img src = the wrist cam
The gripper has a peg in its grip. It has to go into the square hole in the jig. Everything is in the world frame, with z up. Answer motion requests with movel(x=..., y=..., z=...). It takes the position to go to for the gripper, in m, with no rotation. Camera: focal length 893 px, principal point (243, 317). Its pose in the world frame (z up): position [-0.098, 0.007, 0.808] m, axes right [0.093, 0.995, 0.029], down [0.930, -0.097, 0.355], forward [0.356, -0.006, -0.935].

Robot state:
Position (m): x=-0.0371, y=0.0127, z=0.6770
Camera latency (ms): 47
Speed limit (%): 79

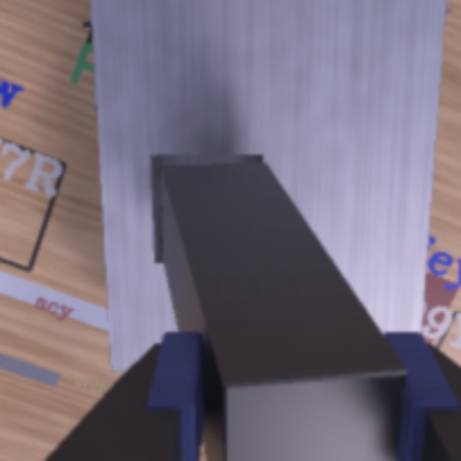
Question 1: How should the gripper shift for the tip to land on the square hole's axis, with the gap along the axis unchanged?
movel(x=-0.0346, y=0.0108, z=0.6770)

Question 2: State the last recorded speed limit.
79%

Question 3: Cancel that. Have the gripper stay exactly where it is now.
movel(x=-0.0371, y=0.0127, z=0.6770)
